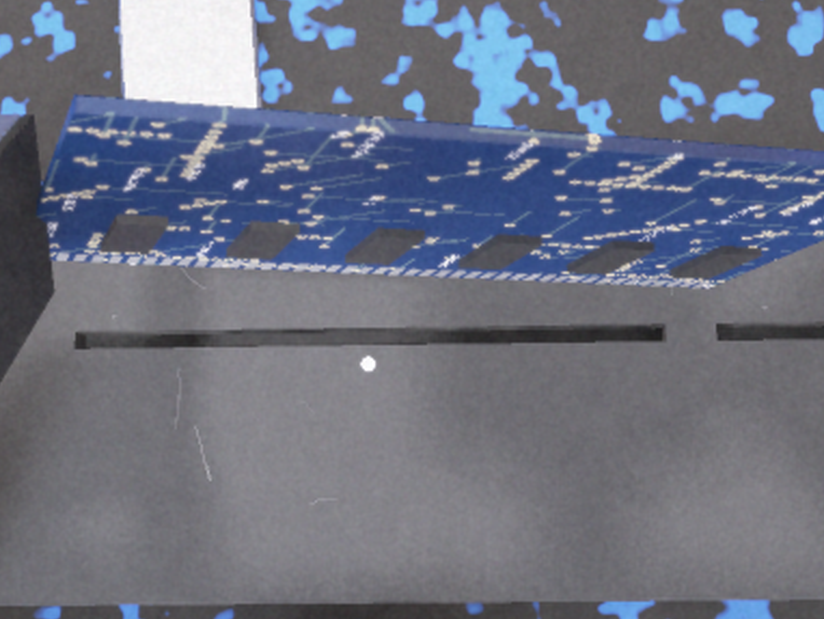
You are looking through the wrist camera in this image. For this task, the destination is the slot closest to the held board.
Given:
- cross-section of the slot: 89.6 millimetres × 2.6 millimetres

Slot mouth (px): [368, 336]
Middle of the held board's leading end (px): [389, 268]
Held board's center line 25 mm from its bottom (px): [455, 221]
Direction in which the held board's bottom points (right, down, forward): [-0.33, 0.35, 0.88]
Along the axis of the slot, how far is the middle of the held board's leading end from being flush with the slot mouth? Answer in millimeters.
Hard to tell when looking along the axis: roughly 33 to 58 mm. A look from the side would help.
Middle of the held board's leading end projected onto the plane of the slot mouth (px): [410, 311]
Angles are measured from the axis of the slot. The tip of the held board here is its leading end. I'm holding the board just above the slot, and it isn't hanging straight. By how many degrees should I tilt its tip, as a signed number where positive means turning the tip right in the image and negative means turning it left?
21°
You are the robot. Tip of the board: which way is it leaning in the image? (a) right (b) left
b
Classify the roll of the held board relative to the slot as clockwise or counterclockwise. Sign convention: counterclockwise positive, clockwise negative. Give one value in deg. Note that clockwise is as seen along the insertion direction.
1
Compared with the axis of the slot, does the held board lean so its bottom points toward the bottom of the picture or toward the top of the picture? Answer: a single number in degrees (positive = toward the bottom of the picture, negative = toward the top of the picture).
4
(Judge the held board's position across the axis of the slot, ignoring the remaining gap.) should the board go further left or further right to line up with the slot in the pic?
further left
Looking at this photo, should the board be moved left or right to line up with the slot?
It should be moved left.
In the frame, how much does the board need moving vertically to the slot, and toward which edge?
3.7 mm, toward the bottom edge
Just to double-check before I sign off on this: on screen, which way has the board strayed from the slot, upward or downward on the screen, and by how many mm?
Upward, 3.7 mm
